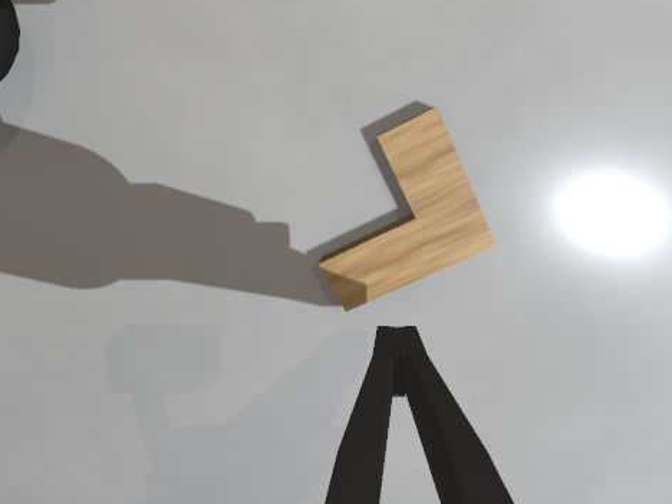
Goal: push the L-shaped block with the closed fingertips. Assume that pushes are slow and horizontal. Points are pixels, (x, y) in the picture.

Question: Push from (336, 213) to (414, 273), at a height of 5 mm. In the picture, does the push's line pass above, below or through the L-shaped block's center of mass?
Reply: Below it

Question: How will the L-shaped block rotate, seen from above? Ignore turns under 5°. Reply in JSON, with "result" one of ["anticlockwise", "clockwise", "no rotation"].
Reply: {"result": "anticlockwise"}
